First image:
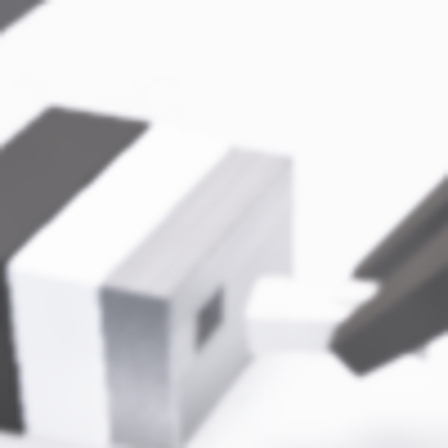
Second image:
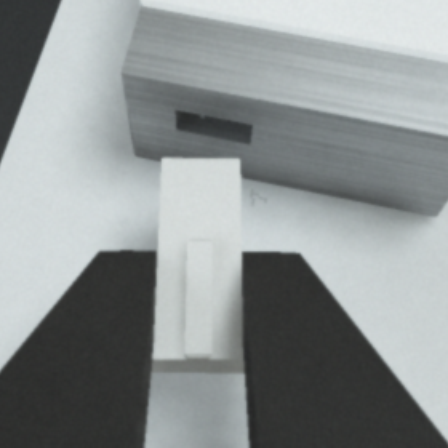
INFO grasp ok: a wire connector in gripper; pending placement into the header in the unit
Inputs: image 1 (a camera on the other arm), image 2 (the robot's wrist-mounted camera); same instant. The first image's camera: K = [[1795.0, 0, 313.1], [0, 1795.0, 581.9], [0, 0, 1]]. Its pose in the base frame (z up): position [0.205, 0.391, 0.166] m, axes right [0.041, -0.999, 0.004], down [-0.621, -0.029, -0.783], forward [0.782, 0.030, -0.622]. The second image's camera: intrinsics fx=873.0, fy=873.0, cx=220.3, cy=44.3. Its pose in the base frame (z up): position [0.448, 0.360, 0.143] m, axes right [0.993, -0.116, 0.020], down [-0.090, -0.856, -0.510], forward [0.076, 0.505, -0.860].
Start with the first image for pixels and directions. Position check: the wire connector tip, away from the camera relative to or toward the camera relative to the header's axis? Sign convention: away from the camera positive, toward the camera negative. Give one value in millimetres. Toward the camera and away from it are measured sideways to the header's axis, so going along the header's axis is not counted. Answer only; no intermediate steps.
-1
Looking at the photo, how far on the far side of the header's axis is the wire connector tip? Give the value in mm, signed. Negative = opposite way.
-1
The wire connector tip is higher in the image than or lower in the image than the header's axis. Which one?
higher
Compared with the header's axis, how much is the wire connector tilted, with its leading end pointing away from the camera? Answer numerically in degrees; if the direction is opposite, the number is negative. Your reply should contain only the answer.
-8
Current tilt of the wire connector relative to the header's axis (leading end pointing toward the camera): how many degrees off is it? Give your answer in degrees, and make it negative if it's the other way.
+8
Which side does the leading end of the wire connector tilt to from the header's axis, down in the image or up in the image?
down
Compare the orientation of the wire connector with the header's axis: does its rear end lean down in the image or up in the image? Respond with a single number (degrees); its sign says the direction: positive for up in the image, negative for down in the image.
+9
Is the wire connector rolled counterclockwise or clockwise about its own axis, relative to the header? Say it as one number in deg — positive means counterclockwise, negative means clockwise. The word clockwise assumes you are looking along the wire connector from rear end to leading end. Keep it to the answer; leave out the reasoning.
0
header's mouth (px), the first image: [209, 318]
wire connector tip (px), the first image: [254, 316]
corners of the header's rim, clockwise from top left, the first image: [223, 281], [225, 320], [195, 356], [193, 316]
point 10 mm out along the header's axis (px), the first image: [267, 330]
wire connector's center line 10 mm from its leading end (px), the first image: [316, 318]
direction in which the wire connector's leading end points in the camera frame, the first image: [-0.99, -0.06, 0.16]
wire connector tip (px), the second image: [200, 167]
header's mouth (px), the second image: [213, 127]
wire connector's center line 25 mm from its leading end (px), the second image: [198, 338]
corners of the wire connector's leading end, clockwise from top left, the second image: [161, 156], [240, 157], [238, 177], [163, 176]
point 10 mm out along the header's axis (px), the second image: [199, 186]
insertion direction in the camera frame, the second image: [0.20, -0.84, 0.50]
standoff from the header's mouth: 8 mm
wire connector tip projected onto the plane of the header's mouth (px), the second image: [211, 120]
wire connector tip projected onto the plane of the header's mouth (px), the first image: [208, 307]
